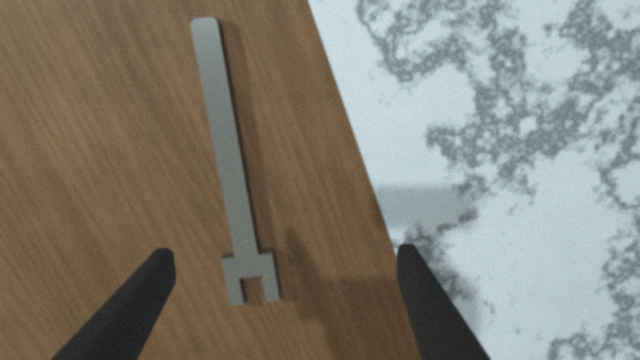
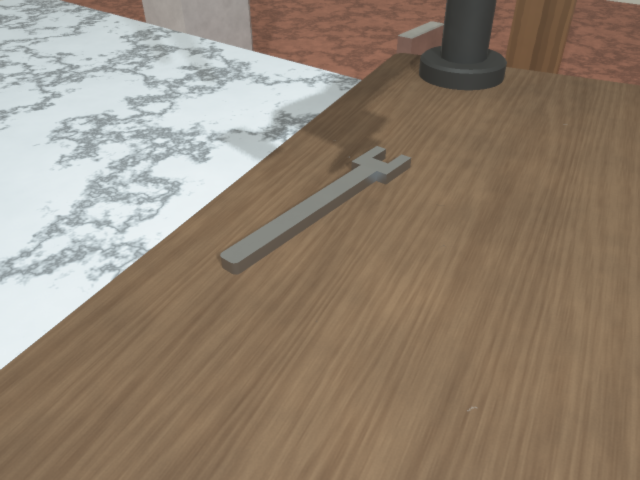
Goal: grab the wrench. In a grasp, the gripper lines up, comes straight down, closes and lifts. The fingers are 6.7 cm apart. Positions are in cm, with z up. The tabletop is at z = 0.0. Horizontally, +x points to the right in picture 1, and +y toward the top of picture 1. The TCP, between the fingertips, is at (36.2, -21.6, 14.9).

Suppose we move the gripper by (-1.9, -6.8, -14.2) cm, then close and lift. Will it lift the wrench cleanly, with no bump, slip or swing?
No.

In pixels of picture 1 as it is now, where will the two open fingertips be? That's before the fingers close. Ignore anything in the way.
(217, 255) and (324, 253)
